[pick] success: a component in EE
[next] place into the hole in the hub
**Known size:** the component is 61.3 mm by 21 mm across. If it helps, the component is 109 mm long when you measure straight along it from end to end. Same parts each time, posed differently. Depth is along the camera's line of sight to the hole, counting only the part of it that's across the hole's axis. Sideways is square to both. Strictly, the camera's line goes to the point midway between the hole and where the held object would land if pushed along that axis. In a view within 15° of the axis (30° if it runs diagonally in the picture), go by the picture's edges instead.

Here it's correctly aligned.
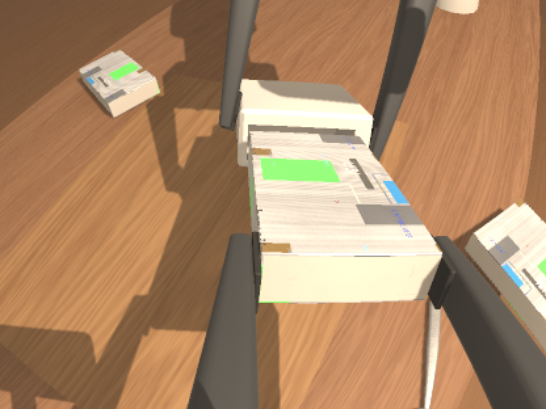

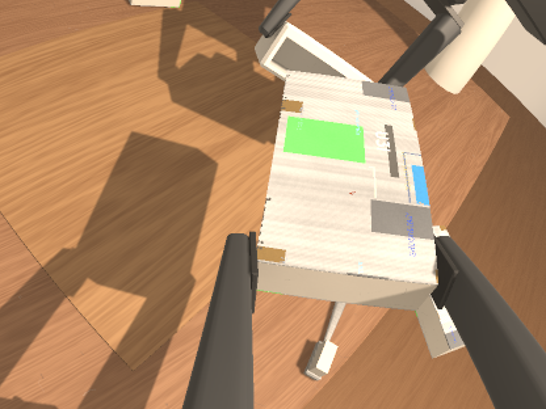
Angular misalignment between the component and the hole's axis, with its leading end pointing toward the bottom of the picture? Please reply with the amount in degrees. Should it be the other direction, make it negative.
-21.6
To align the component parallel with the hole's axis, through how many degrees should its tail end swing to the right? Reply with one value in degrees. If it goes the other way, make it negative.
9.9
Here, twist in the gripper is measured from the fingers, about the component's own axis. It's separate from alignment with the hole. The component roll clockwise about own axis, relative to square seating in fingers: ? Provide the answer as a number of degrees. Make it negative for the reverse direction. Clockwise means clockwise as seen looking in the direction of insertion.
-1.9
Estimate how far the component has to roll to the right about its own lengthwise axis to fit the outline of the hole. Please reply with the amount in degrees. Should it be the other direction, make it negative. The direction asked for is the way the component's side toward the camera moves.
29.9
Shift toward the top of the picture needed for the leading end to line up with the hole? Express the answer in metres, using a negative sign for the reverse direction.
-0.005
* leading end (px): [344, 94]
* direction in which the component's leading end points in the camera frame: [0.23, -0.73, 0.65]
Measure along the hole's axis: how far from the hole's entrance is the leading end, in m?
Hard to tell from this far: probably 0.069 to 0.098 m. A closer look would help.

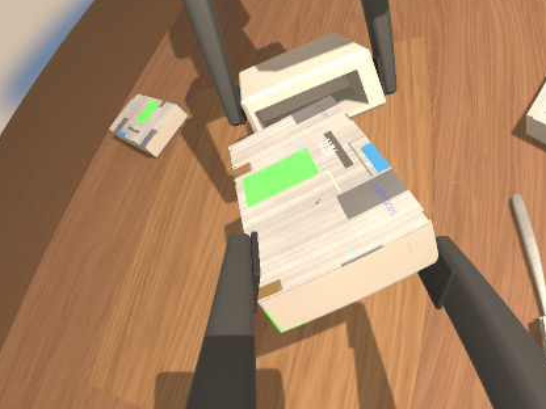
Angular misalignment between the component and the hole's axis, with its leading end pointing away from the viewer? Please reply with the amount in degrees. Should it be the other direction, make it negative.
-7.0
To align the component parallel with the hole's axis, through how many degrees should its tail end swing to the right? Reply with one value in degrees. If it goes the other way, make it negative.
-2.6
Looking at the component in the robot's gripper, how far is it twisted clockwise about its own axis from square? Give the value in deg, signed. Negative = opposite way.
-29.7
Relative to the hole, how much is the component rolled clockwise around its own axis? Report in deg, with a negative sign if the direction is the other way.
-3.2
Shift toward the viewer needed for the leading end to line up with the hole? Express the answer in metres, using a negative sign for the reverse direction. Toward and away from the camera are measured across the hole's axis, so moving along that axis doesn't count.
0.005
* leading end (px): [287, 136]
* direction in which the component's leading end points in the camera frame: [-0.04, -0.52, 0.85]
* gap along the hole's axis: 0.010 m

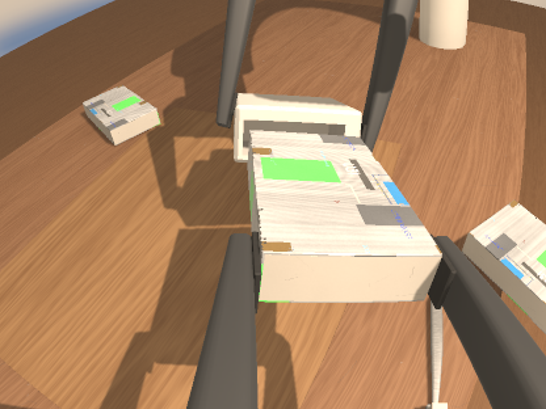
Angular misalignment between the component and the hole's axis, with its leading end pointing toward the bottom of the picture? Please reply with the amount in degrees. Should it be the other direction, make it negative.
-9.1
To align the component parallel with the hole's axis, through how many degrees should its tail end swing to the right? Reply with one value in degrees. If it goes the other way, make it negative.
0.0
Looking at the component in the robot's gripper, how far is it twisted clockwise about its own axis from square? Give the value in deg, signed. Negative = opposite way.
0.9
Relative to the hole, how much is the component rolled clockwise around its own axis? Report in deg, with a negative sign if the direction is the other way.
0.9
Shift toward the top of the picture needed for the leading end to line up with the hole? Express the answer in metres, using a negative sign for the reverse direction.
0.002
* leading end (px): [303, 150]
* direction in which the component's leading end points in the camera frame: [0.06, -0.44, 0.89]
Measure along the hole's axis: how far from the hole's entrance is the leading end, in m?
Hard to tell when looking along the axis: probably 0.018 to 0.044 m. A side view would settle it.

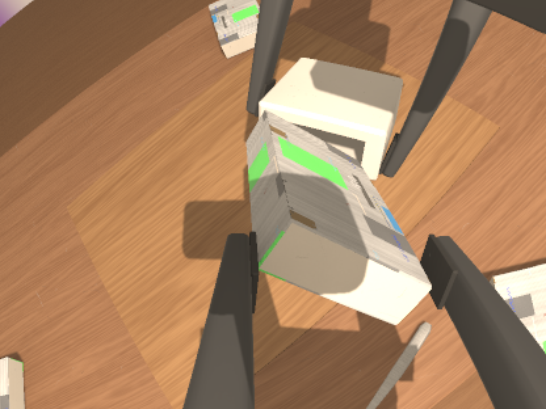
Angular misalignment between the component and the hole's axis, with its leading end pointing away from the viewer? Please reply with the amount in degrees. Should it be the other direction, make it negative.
23.7
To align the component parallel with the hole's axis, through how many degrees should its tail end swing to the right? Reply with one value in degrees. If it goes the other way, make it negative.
-19.6
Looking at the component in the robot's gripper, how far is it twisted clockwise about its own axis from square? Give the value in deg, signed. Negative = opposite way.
26.1
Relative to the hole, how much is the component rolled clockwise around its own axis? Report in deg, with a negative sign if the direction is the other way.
26.8
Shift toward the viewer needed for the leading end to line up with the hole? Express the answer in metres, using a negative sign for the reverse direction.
-0.005
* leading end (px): [303, 150]
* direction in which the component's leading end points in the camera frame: [0.06, -0.44, 0.89]
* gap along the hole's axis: 0.016 m

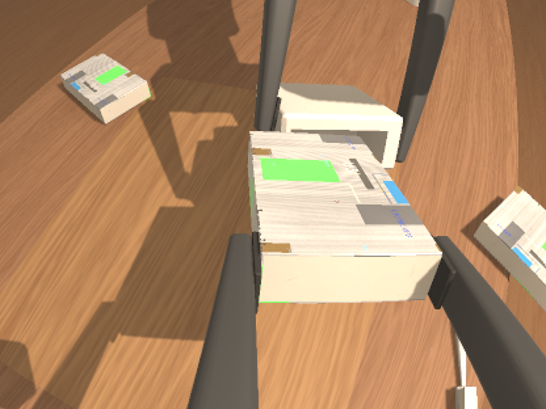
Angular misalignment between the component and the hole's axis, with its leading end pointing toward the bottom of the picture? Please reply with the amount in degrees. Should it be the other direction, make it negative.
0.1
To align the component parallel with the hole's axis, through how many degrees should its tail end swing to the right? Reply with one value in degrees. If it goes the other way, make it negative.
7.6
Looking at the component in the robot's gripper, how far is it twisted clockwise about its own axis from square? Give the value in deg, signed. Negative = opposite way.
0.0
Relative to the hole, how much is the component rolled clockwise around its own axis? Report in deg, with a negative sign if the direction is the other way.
-0.4
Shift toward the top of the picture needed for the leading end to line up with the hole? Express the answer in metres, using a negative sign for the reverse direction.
-0.002
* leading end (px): [303, 150]
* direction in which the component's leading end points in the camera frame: [0.06, -0.44, 0.89]
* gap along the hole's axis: 0.008 m

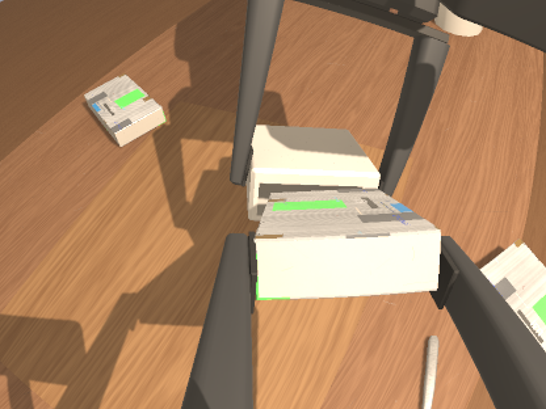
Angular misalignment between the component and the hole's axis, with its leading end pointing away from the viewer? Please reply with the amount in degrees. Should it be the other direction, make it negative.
21.7
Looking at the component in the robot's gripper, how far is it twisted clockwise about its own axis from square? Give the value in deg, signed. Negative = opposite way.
-5.7
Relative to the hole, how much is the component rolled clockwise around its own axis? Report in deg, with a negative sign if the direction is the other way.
-7.2
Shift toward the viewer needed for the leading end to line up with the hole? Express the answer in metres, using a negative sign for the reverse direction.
0.003
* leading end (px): [324, 208]
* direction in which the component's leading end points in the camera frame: [0.20, -0.10, 0.97]
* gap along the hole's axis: 0.008 m

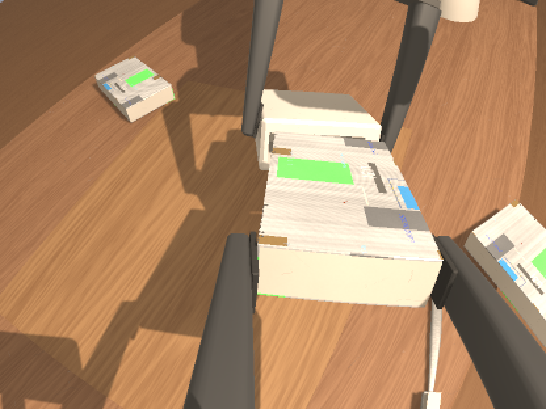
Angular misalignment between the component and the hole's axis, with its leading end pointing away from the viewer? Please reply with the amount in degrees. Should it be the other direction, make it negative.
4.4
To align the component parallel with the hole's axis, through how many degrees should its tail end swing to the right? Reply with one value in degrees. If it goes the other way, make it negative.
6.6
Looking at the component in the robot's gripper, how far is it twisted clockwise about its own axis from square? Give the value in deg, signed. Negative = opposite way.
0.0
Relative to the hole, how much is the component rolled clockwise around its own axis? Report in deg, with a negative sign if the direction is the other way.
0.0
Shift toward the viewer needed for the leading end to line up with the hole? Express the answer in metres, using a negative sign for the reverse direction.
-0.009
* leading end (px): [328, 153]
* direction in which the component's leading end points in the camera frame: [0.20, -0.43, 0.88]
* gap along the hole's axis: 0.031 m
